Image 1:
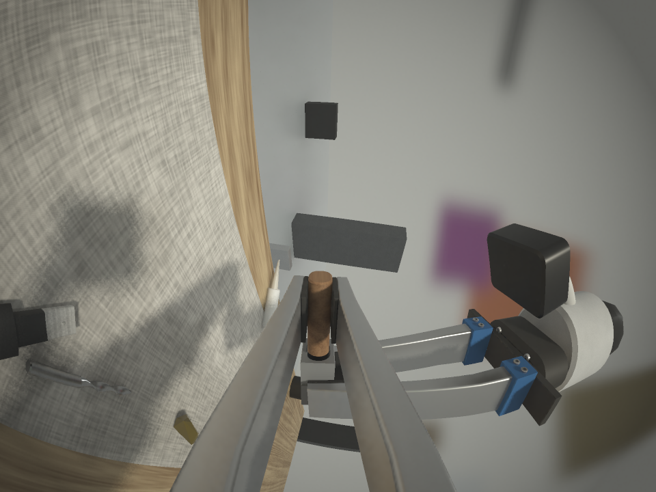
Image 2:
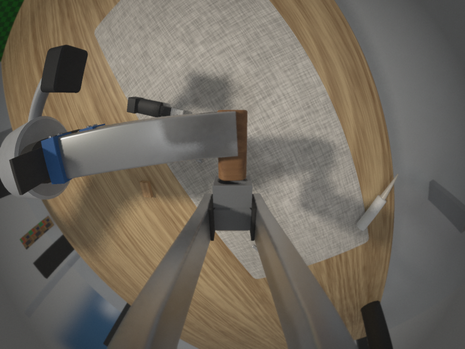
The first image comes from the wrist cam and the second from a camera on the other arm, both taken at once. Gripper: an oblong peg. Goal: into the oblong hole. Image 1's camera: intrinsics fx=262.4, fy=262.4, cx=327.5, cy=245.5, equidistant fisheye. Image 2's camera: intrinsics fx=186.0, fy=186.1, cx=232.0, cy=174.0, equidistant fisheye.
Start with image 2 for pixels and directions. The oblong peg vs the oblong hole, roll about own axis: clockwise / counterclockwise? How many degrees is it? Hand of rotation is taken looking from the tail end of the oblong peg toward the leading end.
0.0°
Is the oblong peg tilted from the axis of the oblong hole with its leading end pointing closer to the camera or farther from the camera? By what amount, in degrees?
0.0°
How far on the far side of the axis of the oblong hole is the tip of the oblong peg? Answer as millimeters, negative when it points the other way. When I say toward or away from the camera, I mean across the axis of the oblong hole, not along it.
0.0
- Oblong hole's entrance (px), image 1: [318, 350]
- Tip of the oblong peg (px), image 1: [318, 347]
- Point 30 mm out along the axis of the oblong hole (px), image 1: [319, 298]
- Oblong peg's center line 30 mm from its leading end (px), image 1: [319, 295]
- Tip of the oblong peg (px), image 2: [232, 177]
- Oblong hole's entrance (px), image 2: [232, 180]
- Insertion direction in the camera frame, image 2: [0.00, 0.94, 0.35]
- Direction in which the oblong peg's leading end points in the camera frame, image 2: [0.00, 0.94, 0.35]
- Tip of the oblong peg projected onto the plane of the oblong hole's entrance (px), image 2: [232, 180]
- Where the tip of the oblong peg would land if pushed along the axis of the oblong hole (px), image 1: [318, 350]
